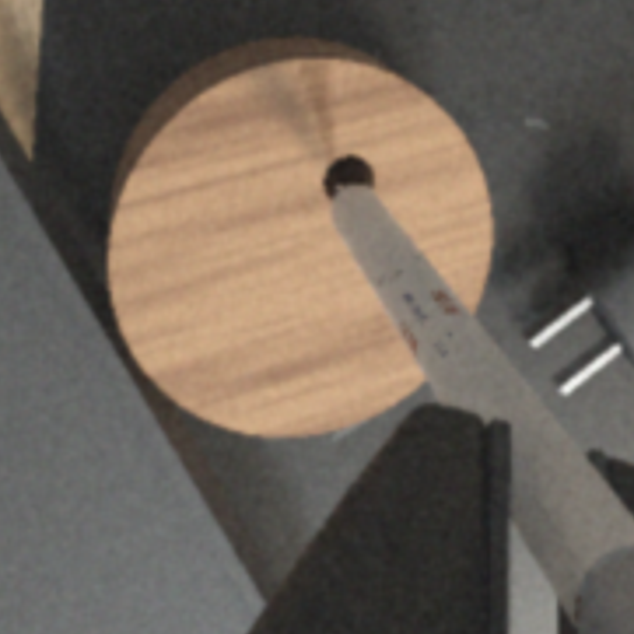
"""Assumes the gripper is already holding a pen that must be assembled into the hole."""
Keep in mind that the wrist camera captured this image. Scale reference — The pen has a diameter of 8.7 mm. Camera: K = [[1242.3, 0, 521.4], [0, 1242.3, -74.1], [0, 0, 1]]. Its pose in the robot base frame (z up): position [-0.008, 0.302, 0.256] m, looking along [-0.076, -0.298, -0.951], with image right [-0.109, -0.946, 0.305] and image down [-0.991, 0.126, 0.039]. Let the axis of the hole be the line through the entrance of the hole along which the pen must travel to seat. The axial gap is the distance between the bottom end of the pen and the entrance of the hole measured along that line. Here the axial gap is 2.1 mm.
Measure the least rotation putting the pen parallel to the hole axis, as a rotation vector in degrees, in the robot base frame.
[0, 0, 0]
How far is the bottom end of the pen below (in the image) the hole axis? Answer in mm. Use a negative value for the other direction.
0.7
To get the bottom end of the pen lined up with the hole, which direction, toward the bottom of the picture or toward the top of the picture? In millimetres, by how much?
up, 0.7 mm
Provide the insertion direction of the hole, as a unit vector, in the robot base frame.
[0.00, 0.00, -1.00]
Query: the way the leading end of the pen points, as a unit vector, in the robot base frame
[0.00, 0.00, -1.00]
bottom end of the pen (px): (340,188)
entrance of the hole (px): (349,180)
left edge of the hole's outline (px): (322,182)
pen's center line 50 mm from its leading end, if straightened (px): (398,271)
